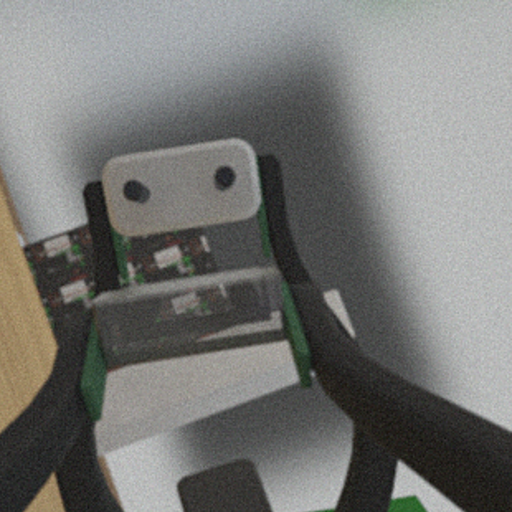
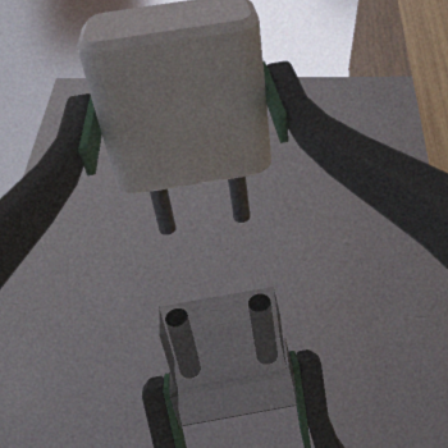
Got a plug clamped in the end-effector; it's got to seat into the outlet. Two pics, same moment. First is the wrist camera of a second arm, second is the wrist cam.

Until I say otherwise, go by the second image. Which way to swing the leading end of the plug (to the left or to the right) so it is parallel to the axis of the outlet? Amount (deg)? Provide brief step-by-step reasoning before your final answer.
Leading end at [205, 224]
50 mm back along its center line: [171, 43]
If it were straight, that would be at [168, 41]
The difference has a component of 3.1 px to the right
At about 4.9 px/mm, that's 3.1 / 4.9 = 0.6 mm
Its rear end leans asin(0.6 / 50) = 1° that way, so its leading end points to the left
Final answer: Right, 1°
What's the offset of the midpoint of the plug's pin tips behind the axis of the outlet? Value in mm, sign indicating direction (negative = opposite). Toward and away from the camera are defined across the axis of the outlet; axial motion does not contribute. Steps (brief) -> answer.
Leading end at [205, 224], outlet at [218, 310]
Gap along the axis ≈ 6.3 mm
Pushed straight in, it lands at [208, 242]
Its miss has a component of 67.6 px away from the viewer
Scale that way ≈ 3.01 px/mm
Offset = 67.6 / 3.01 = 22.5 mm
Final answer: 22.5
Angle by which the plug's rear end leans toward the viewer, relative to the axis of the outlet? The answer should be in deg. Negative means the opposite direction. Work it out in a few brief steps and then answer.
If it were straight, the plug would be seen about 49° from end-on
It's seen about 48° from end-on
Its rear end leans 49 - 48 = 1° toward the viewer, so its leading end points away from the viewer
Final answer: 1
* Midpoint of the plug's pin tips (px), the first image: [179, 183]
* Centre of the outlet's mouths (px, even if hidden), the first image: [195, 296]
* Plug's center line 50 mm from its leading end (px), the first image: [185, 193]
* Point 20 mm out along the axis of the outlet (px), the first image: [197, 285]
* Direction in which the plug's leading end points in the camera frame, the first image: [0.06, 0.23, -0.97]
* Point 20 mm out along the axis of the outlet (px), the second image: [204, 245]
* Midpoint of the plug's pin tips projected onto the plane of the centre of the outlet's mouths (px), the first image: [178, 182]
